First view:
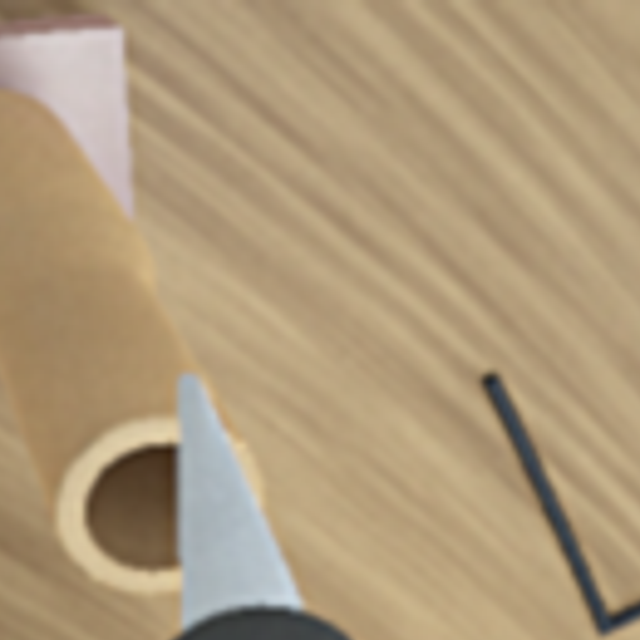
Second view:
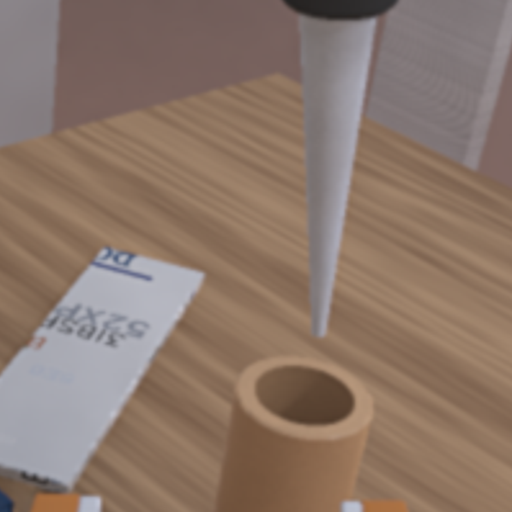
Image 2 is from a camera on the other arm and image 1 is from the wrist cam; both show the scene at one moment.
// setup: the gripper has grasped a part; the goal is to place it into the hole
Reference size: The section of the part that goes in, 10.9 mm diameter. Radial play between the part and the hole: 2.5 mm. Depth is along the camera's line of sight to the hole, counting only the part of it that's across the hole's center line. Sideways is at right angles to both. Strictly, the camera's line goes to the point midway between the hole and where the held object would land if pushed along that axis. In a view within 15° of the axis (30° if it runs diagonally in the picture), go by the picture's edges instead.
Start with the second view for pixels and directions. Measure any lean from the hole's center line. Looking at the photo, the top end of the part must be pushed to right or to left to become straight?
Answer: right
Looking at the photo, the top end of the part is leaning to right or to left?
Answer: left
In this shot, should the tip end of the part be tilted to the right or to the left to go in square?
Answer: It should be tilted to the left.
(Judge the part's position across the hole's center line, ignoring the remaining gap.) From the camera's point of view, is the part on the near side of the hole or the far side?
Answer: The far side.
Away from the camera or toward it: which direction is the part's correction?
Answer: Toward the camera.
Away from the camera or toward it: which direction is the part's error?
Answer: Away from the camera.
